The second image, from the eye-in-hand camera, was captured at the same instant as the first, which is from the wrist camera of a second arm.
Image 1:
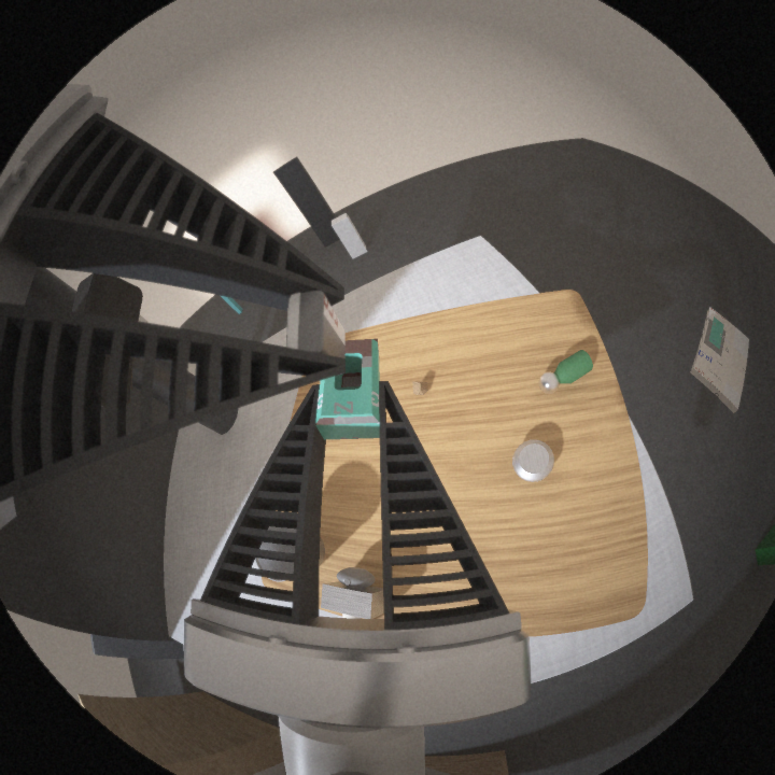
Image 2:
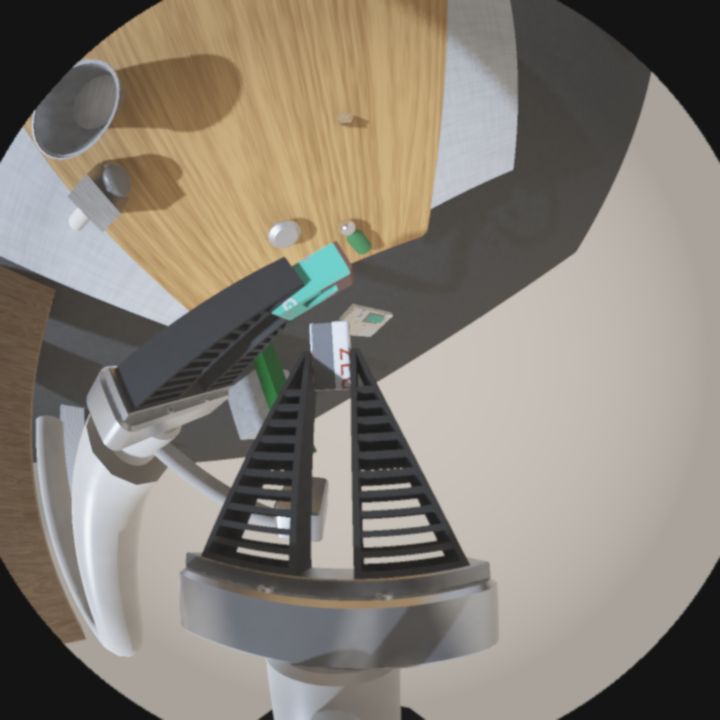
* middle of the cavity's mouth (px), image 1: (348, 370)
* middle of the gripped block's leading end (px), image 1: (331, 351)
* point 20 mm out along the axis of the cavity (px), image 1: (339, 334)
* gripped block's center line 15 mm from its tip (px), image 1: (319, 338)
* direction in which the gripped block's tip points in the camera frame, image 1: [0.04, 0.14, 0.99]
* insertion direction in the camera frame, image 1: [0.03, 0.56, 0.83]
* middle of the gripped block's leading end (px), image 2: (330, 323)
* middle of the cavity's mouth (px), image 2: (320, 296)
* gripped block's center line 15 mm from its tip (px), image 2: (331, 357)
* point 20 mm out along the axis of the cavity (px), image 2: (341, 333)
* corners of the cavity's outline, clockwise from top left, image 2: (301, 304), (335, 284), (338, 289), (306, 308)
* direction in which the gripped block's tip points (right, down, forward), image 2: [-0.06, -1.00, -0.01]
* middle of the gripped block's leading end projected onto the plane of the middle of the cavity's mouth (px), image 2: (315, 297)
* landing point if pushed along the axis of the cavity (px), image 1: (338, 375)
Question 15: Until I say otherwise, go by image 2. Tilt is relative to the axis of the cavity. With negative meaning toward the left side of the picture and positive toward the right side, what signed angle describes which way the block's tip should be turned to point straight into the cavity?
-26°
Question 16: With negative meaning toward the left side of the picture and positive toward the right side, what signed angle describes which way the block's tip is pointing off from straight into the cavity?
+26°
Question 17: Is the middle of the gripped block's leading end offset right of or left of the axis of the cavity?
left
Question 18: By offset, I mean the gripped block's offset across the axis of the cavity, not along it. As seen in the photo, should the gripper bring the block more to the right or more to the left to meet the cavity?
It should bring it more to the right.
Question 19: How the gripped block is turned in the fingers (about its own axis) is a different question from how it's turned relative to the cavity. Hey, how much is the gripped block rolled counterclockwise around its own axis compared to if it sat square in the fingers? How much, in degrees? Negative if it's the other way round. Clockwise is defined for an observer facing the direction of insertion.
0
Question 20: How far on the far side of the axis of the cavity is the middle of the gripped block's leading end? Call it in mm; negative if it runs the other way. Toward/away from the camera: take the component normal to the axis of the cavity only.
-4
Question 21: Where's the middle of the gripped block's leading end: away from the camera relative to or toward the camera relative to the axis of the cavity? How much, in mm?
4 mm toward
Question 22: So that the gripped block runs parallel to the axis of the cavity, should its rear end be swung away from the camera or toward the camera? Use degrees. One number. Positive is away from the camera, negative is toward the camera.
0
